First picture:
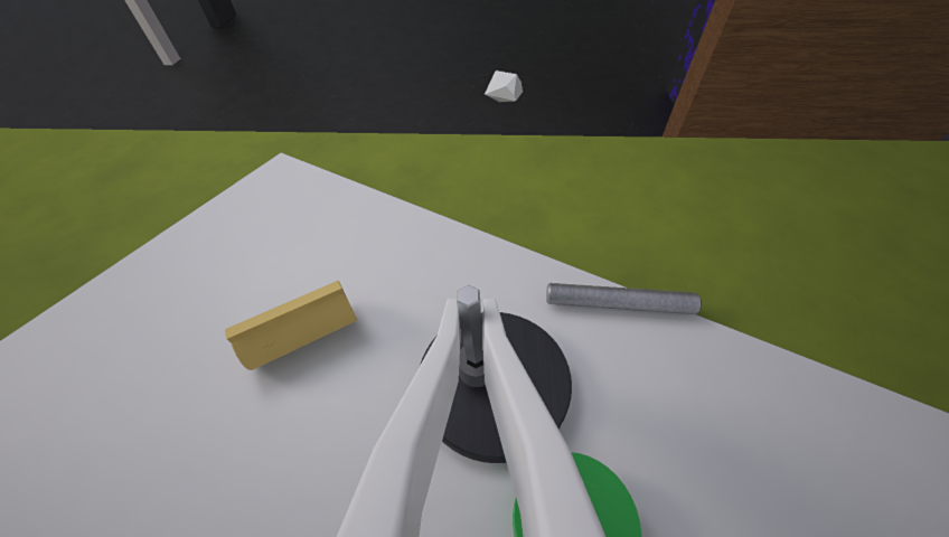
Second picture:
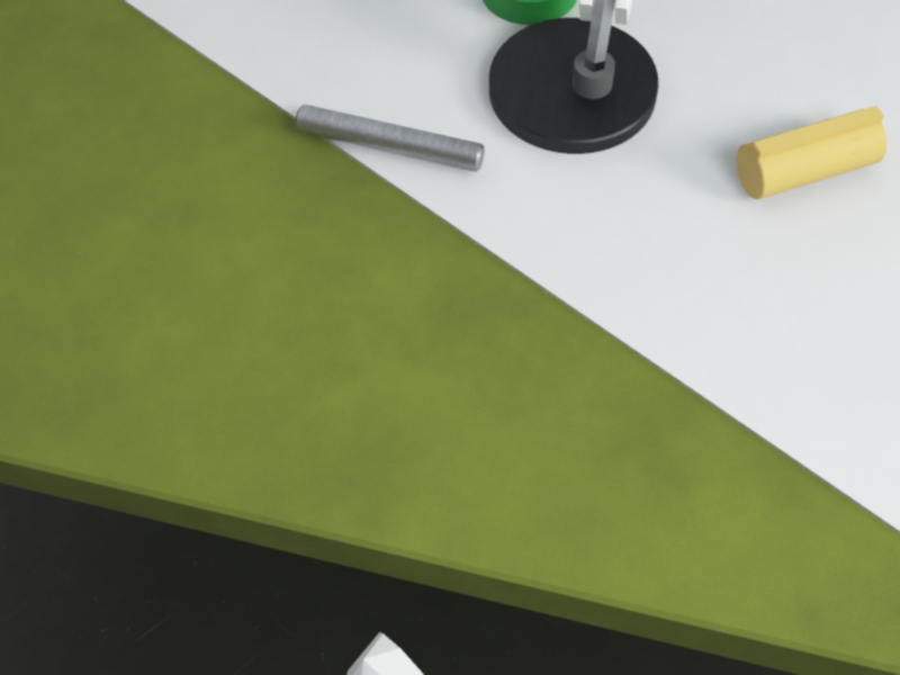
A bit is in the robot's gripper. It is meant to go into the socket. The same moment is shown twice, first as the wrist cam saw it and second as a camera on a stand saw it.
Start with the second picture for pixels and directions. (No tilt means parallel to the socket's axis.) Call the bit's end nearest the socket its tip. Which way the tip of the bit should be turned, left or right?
It should be turned to the right.
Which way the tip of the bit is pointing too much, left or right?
It points too much to the left.
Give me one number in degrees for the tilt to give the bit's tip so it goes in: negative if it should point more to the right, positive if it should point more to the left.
-2°
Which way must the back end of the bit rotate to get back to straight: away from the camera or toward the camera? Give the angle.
Toward the camera, 2°
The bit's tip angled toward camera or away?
toward
